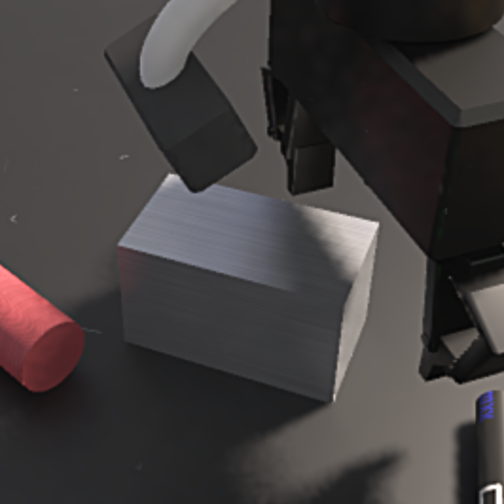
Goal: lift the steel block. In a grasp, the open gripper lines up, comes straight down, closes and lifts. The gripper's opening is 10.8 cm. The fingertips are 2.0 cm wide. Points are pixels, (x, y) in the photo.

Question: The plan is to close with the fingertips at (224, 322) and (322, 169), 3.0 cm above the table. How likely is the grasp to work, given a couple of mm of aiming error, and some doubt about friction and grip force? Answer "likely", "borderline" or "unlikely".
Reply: borderline
